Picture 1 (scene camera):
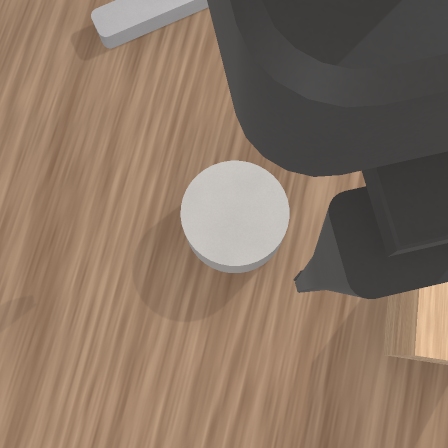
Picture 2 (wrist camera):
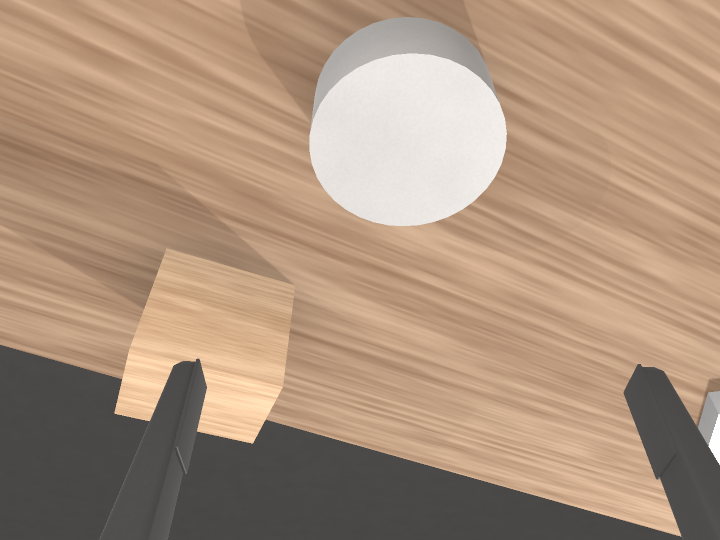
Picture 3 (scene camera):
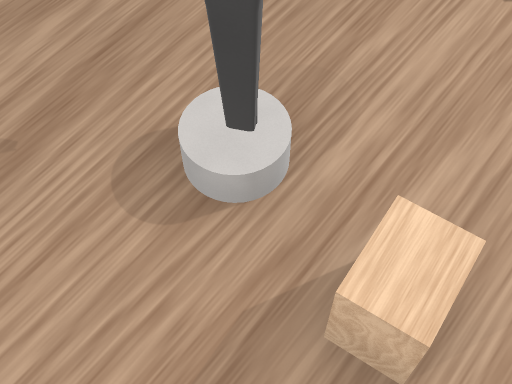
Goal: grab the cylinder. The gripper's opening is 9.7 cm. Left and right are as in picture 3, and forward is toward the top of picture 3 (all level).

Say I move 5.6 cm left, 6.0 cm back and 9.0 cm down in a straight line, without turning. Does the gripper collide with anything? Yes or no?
Yes
